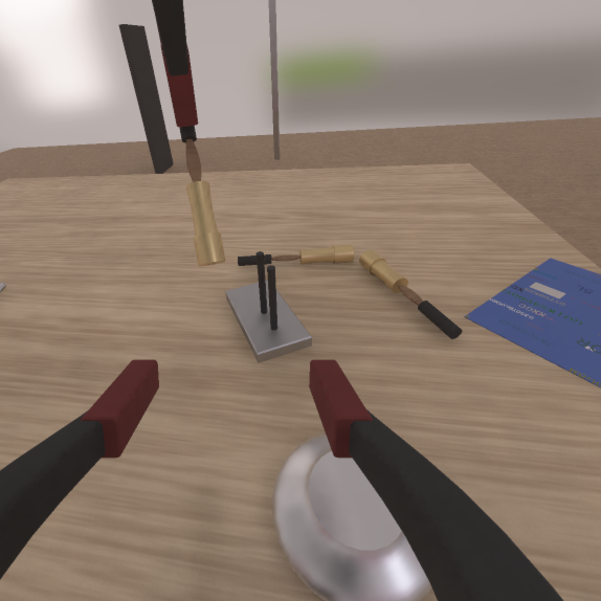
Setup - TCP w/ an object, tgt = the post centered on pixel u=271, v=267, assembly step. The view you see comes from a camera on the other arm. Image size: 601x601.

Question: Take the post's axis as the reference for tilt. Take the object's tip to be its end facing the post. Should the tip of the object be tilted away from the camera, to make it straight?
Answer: Yes
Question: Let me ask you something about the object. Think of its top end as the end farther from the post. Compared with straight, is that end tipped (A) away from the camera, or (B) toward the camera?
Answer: A
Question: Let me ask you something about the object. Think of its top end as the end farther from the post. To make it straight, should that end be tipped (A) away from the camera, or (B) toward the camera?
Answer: B
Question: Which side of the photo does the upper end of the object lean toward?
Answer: The left.
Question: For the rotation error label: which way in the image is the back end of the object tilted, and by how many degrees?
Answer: Left, 4°
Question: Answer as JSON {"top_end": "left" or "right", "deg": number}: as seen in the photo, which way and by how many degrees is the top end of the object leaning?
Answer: {"top_end": "left", "deg": 4}
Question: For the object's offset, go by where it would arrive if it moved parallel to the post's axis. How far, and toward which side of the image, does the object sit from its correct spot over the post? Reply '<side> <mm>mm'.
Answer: left 35mm
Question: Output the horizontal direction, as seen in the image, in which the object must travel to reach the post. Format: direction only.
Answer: right
